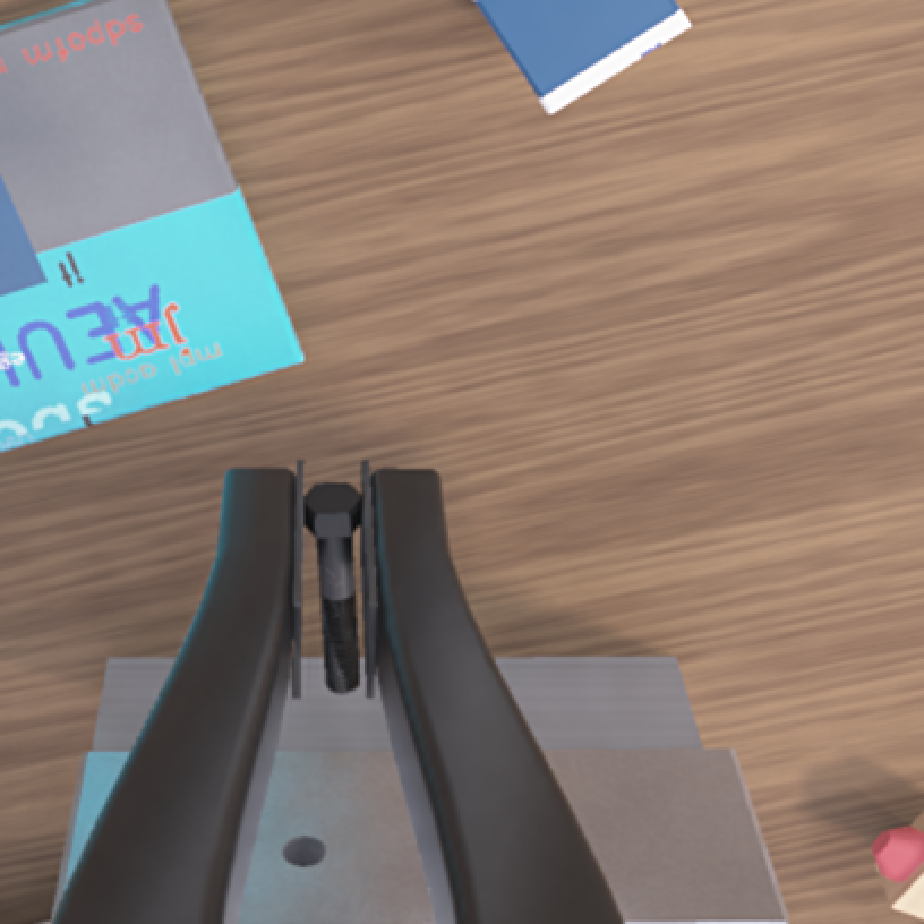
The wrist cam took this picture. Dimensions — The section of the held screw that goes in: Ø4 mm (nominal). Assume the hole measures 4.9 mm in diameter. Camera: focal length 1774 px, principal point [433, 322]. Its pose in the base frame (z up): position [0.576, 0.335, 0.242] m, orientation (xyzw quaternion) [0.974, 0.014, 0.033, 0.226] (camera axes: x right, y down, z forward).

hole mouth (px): [304, 851]
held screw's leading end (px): [343, 683]
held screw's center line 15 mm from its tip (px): [336, 576]
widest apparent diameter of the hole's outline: 44 px
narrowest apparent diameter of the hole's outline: 31 px
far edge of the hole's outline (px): [304, 836]
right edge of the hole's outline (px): [326, 851]
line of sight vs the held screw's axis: 48°
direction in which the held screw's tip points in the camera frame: [0.02, 0.86, 0.51]
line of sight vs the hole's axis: 47°
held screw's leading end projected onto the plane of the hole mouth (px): [340, 814]
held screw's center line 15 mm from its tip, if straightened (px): [345, 569]
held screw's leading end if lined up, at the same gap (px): [305, 717]

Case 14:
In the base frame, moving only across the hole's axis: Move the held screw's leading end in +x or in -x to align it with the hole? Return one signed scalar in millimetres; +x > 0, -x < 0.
-4.1

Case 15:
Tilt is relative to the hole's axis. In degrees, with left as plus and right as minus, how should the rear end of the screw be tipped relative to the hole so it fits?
-4°

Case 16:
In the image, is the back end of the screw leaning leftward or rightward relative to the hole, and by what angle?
Leftward, 4°

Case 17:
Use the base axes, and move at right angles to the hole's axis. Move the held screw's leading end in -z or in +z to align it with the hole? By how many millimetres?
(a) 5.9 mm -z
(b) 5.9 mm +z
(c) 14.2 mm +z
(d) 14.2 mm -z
b

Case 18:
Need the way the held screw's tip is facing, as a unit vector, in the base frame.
[0.07, -0.99, -0.08]

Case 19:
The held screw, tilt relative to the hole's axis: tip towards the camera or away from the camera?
away

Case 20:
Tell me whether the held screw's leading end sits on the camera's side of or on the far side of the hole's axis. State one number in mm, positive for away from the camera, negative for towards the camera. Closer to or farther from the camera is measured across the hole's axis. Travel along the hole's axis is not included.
+6.0

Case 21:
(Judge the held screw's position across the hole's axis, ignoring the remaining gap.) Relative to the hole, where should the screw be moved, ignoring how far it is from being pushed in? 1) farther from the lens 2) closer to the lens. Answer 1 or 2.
2

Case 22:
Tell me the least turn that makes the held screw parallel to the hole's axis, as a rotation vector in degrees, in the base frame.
[-4, 0, -4]

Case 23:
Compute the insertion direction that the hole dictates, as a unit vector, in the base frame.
[0.00, -1.00, 0.00]
